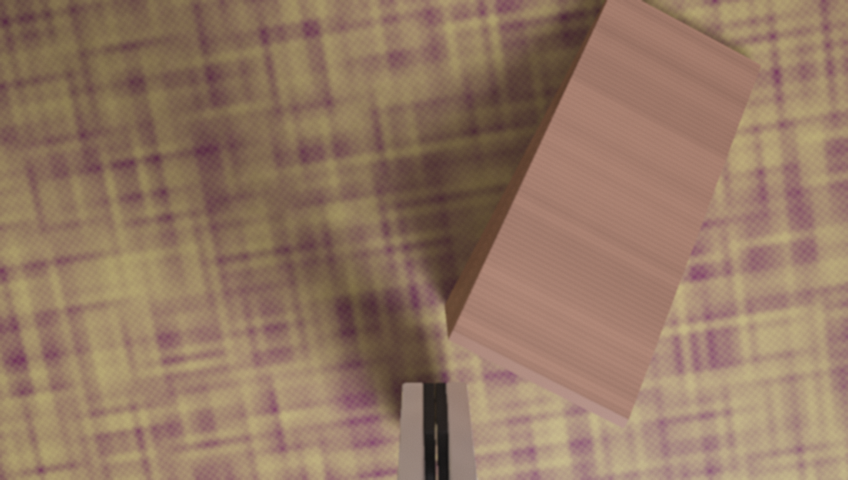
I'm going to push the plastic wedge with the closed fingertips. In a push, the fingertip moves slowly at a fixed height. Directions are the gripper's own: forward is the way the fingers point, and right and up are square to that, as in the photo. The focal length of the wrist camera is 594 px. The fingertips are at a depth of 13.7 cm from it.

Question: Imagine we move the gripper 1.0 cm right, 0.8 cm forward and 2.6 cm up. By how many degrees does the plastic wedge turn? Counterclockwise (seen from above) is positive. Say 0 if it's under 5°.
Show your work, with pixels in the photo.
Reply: The push goes from (435, 416) to (478, 299).
In the photo, it goes mostly up.
The center of mass is at (584, 235). Projected to the push's height, it's at (580, 234).
The push's line passes left of the center of mass.
Pushing up, left of the center of mass, turns it clockwise.
Answer: -11
